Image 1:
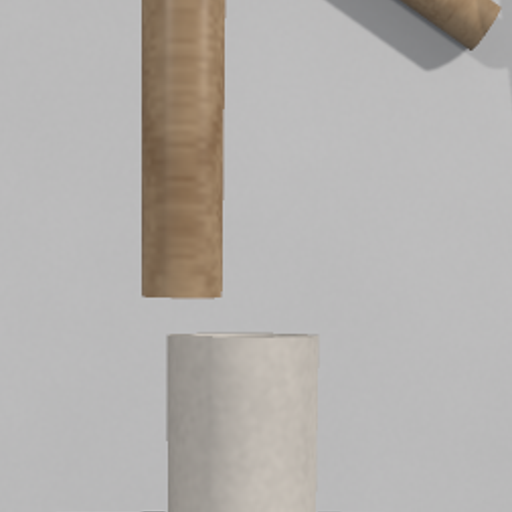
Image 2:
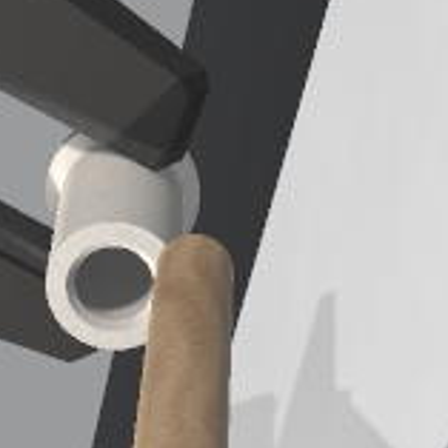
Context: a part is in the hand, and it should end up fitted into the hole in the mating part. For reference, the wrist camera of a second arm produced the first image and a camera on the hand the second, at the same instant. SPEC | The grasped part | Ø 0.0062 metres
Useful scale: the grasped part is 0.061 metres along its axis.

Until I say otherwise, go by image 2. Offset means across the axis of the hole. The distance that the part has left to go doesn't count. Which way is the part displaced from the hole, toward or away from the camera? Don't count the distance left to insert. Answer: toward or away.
toward
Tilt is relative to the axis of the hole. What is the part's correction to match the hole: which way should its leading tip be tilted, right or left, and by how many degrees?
Left, 2 degrees
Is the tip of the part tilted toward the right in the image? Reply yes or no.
yes
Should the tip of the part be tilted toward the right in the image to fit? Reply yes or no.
no
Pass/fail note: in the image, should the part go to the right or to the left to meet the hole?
To the left
